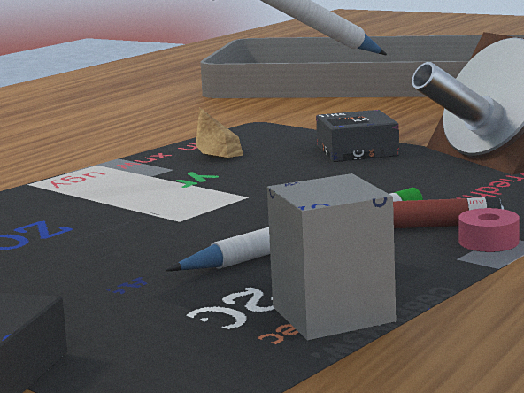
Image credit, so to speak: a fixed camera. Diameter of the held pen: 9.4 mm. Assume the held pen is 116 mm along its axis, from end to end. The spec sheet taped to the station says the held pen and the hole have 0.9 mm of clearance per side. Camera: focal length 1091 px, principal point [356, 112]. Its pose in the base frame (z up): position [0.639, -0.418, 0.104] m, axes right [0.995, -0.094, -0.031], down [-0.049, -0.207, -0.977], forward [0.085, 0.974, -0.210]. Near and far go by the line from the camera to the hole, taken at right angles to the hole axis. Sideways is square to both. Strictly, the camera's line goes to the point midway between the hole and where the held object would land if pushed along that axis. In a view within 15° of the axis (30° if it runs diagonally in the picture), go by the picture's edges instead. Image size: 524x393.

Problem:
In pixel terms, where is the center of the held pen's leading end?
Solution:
[385, 54]

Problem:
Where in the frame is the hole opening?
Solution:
[422, 75]

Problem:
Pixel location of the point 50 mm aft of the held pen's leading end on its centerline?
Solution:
[308, 12]

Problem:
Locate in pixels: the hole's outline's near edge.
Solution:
[428, 79]

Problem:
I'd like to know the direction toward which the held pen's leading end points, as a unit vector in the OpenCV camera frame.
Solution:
[0.63, 0.29, 0.72]

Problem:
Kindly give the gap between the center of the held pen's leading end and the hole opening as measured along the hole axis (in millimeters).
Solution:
25.0 mm

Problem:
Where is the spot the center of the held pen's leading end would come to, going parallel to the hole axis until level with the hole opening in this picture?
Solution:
[425, 80]

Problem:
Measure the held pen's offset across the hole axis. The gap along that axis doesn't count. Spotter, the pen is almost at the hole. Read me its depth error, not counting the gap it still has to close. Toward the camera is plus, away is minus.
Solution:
+4.1 mm

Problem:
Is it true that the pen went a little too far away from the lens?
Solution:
No

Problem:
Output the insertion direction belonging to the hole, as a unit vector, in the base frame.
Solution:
[0.73, 0.38, -0.56]

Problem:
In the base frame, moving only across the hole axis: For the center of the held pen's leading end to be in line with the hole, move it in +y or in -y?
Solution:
+y

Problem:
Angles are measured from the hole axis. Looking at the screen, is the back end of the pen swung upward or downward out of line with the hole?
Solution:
downward

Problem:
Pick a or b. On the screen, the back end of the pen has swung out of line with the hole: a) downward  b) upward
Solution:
a

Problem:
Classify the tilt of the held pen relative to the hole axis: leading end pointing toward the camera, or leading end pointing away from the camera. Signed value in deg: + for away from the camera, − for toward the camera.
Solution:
+13

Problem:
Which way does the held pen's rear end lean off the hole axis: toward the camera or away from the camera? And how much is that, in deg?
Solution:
Toward, 13°

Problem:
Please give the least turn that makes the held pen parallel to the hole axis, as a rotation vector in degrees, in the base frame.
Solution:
[-9, 3, -10]
